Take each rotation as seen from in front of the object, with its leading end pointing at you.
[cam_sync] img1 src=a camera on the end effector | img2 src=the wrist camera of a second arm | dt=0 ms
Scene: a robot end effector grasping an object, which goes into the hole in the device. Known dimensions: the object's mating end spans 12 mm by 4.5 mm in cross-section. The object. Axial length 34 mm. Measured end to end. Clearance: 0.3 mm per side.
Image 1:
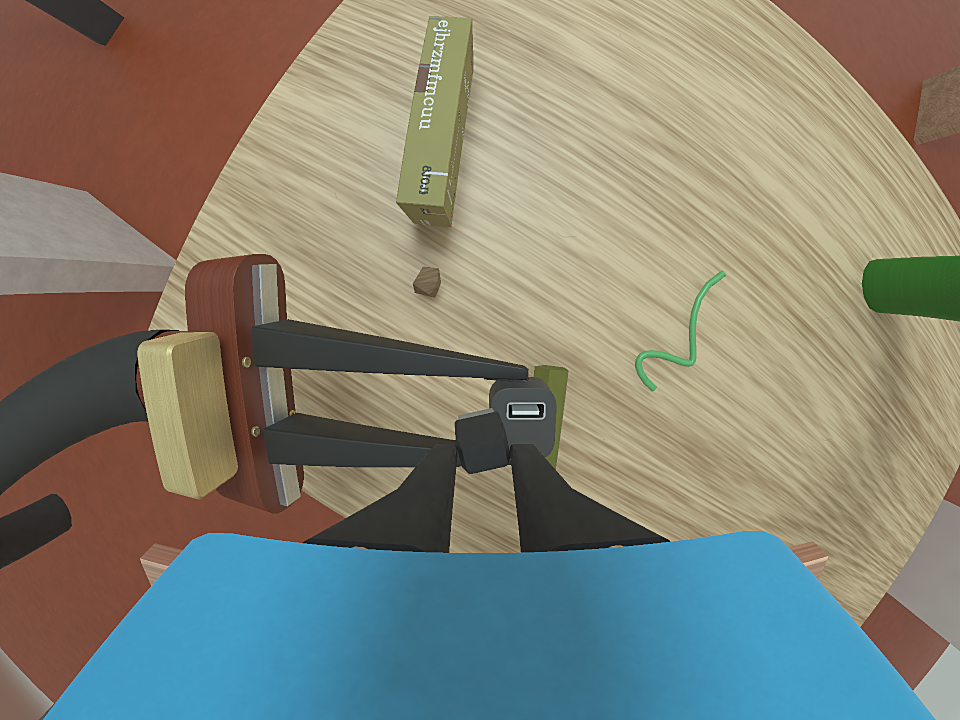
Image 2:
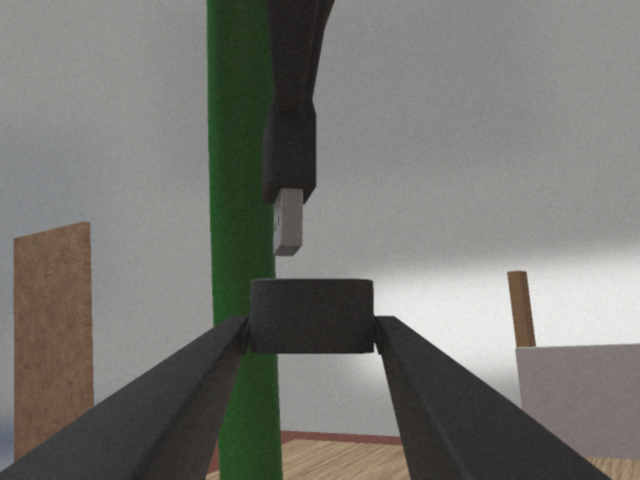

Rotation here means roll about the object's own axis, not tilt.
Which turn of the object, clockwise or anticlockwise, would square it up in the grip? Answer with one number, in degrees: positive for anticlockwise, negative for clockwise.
12
